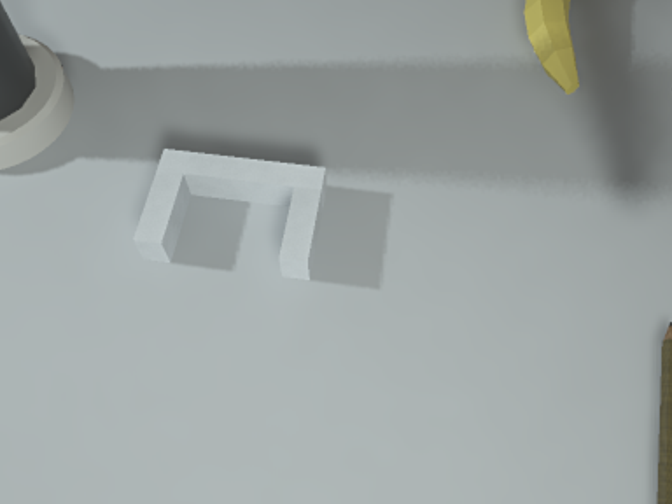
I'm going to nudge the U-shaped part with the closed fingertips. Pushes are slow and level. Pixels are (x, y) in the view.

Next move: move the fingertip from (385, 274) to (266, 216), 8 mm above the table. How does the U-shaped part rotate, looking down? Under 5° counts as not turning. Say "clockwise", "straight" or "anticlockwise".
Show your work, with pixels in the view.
In the view, it goes mostly left.
The center of mass is at (238, 201).
The push's line passes through the center of mass.
Pushing left, through the center of mass, slides it with almost no turn.
Answer: straight
